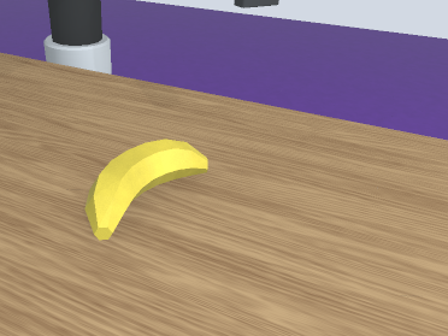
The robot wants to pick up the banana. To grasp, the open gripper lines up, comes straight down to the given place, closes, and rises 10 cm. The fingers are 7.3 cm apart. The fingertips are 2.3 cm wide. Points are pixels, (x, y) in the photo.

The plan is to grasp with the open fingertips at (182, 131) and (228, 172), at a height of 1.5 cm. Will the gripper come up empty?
Yes
